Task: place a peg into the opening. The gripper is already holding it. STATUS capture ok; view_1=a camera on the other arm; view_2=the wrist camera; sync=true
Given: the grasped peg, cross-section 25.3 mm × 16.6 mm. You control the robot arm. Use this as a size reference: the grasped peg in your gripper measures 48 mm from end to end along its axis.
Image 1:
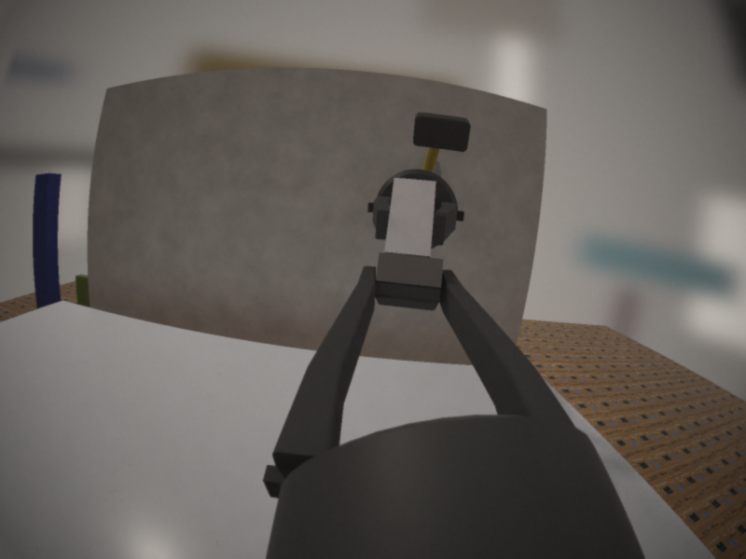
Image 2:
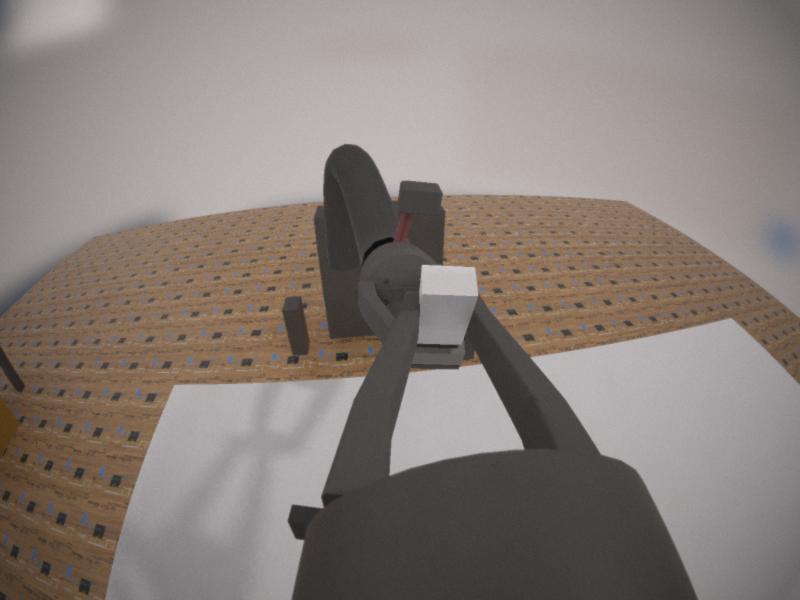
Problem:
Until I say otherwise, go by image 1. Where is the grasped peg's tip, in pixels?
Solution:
[407, 258]
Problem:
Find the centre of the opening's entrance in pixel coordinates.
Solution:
[410, 263]
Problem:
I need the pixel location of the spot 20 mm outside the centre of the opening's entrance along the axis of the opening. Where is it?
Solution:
[414, 230]
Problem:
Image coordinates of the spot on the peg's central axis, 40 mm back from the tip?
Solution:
[413, 197]
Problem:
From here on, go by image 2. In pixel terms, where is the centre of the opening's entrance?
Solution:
[434, 333]
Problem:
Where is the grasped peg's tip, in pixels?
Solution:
[438, 331]
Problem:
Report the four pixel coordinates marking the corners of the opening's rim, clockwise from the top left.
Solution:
[412, 319], [455, 320], [457, 347], [411, 345]
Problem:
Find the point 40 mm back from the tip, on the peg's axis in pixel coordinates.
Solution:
[447, 290]
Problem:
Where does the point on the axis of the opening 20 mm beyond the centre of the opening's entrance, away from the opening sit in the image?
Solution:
[437, 315]
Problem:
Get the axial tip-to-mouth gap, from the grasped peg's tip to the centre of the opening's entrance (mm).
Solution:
2.2 mm
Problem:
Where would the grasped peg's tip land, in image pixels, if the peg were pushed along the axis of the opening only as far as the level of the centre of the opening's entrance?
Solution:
[438, 333]
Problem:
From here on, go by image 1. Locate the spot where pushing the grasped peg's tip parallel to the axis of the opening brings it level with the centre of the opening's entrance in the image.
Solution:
[406, 262]
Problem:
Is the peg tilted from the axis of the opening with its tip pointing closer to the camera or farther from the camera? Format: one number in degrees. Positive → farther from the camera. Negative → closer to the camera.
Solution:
0.0
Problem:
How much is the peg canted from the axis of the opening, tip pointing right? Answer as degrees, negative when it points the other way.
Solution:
0.0
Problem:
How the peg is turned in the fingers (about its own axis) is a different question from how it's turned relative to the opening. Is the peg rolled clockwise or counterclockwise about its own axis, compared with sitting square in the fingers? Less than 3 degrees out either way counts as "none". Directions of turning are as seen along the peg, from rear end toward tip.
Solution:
none
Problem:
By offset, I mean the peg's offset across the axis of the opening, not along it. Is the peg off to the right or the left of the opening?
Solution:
It's off to the left.
